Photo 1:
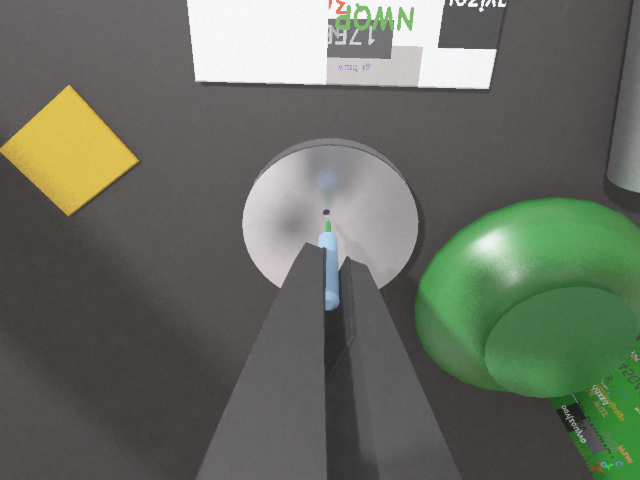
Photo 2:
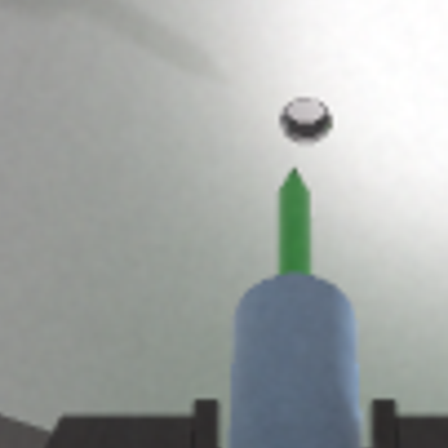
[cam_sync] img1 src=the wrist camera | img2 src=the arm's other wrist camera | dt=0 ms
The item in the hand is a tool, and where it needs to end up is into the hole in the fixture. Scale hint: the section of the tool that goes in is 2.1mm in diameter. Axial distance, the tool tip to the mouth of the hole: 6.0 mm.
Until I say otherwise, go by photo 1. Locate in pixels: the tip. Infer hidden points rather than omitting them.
[328, 220]
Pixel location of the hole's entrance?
[326, 212]
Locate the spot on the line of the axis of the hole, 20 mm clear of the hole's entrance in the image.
[326, 236]
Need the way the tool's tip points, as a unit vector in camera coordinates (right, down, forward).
[0.03, -0.47, 0.88]
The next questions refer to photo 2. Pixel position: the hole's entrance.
[306, 121]
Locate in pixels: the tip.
[293, 169]
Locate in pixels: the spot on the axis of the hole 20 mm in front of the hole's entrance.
[309, 299]
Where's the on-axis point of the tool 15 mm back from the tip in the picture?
[294, 309]
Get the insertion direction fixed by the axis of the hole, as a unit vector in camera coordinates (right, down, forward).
[-0.07, -0.66, 0.75]
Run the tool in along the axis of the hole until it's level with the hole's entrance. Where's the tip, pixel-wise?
[293, 120]
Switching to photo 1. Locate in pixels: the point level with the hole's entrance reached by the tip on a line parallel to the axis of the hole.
[328, 213]
